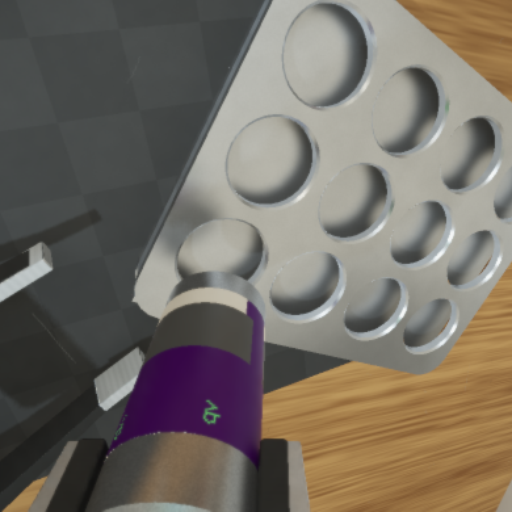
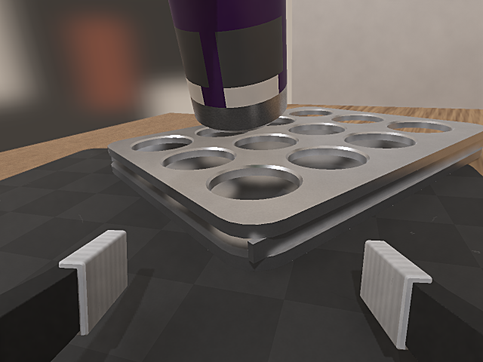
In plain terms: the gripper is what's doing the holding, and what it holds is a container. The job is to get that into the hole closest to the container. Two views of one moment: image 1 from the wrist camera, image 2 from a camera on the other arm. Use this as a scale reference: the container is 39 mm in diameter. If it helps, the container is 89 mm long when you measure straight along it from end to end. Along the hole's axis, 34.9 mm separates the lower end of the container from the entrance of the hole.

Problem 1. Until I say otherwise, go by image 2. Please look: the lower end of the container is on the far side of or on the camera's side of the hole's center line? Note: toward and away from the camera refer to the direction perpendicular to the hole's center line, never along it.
Camera's side
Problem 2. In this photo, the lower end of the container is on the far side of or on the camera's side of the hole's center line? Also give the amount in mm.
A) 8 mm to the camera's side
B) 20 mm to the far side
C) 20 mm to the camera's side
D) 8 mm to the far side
A
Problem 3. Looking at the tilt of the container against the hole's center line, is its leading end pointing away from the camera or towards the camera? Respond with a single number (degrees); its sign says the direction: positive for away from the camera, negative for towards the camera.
19
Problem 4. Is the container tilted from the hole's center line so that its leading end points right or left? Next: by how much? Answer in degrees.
3° right
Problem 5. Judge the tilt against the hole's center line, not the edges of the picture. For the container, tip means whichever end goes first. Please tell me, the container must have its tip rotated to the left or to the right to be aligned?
To the left.
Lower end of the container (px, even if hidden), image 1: [217, 307]
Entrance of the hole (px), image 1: [223, 261]
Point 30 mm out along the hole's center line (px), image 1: [237, 297]
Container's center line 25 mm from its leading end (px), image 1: [206, 359]
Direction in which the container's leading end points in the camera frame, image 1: [0.00, -0.43, 0.90]
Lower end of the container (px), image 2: [241, 110]
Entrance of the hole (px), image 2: [253, 179]
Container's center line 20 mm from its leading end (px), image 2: [235, 63]
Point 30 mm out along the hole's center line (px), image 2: [251, 118]
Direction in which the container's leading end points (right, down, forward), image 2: [0.11, 0.75, 0.66]
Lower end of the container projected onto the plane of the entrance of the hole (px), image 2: [245, 186]
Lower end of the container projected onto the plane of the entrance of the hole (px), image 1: [204, 263]
